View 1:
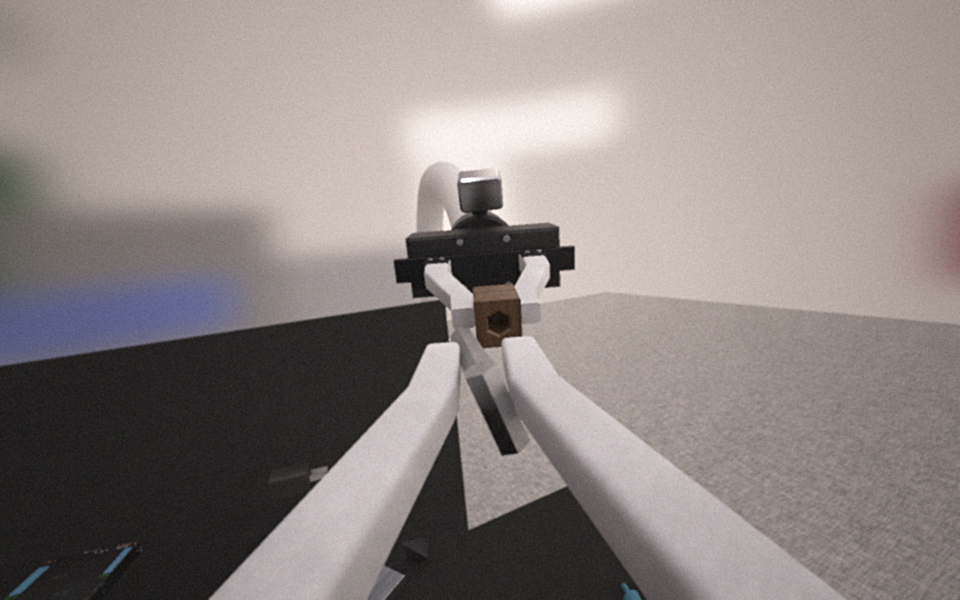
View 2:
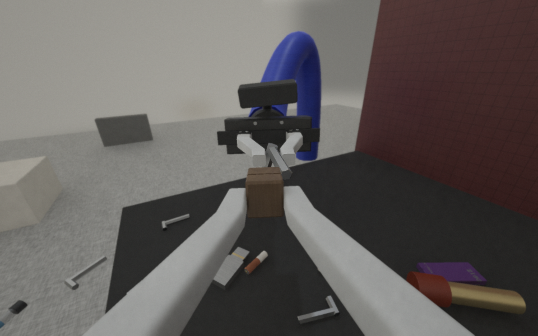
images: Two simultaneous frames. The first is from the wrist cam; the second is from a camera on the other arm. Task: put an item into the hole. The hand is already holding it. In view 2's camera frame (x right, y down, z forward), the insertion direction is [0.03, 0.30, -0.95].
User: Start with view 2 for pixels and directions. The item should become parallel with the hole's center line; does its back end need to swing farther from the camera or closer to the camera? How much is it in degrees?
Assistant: Farther, 9.1°

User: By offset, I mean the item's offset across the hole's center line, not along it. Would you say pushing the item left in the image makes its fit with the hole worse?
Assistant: No

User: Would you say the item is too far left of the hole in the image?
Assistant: No

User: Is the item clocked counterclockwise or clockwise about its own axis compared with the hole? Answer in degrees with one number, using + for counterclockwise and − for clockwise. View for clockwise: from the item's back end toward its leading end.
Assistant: 18.6

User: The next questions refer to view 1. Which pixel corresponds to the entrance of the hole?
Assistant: (498, 324)

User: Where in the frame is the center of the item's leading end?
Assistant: (461, 337)

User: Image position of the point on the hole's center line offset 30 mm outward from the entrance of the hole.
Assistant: (505, 355)

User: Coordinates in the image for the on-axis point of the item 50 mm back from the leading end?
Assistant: (487, 385)

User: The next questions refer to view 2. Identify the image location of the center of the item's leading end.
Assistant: (286, 175)

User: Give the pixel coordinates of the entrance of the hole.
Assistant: (264, 183)

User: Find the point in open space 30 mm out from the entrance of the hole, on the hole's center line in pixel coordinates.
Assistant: (263, 168)

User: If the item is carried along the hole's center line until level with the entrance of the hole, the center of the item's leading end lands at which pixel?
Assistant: (288, 181)

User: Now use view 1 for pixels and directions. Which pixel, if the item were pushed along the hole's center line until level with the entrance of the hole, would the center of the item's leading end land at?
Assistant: (462, 326)

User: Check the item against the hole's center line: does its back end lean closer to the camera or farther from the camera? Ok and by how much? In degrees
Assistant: Closer, 7.8°

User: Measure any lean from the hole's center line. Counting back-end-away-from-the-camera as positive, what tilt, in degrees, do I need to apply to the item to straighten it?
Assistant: 7.8 degrees

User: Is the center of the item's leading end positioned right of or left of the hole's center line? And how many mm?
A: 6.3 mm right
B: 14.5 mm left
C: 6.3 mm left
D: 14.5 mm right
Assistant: B
